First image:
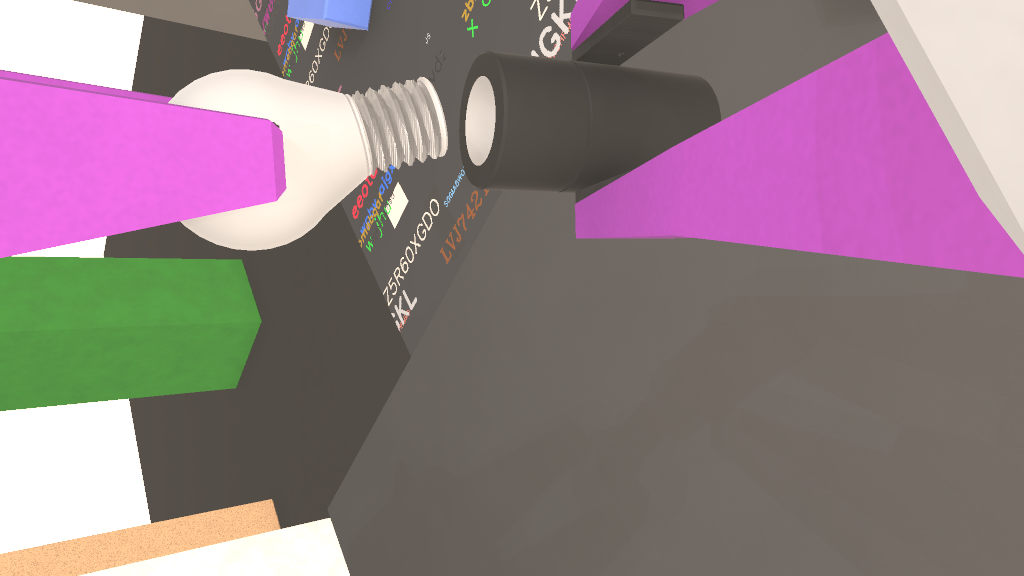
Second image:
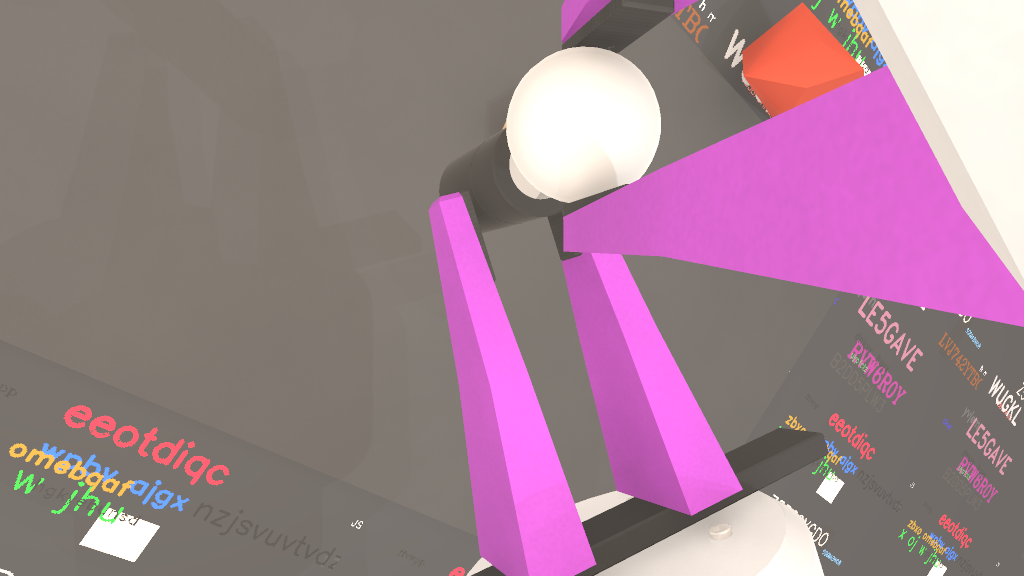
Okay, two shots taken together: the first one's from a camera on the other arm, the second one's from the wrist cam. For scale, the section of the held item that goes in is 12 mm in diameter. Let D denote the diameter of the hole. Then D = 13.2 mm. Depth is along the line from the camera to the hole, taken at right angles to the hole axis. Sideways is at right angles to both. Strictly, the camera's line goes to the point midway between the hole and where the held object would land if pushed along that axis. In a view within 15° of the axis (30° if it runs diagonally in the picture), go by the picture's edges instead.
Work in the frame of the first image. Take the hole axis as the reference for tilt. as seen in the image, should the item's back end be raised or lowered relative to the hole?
it should be raised.
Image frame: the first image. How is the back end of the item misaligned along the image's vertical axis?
Tilted down
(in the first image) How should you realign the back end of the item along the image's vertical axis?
Tilt it up
